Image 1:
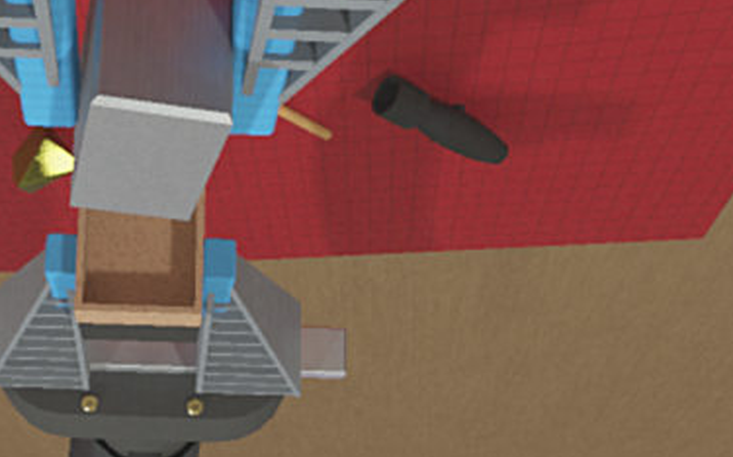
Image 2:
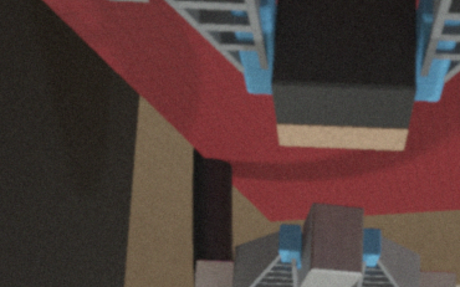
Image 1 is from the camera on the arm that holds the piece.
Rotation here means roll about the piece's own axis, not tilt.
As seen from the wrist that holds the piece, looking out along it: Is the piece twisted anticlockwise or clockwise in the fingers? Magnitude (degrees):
0°
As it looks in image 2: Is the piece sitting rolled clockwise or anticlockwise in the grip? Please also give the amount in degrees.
0°
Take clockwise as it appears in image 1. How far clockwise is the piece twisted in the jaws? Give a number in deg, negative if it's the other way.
0
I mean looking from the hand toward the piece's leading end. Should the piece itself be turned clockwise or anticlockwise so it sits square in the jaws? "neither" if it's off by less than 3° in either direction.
neither
